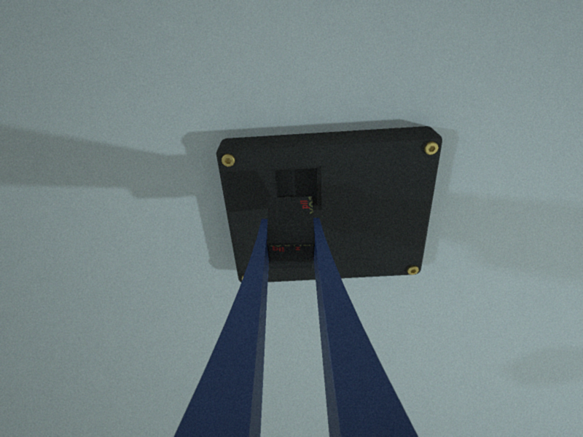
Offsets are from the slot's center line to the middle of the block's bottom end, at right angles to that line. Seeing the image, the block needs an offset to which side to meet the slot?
The right
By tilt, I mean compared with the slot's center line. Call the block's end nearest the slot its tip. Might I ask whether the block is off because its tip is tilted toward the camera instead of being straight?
Yes
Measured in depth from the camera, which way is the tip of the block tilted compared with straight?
Toward the camera
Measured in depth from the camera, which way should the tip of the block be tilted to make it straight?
Away from the camera
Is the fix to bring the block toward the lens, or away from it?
Toward the lens, 2.8 mm.
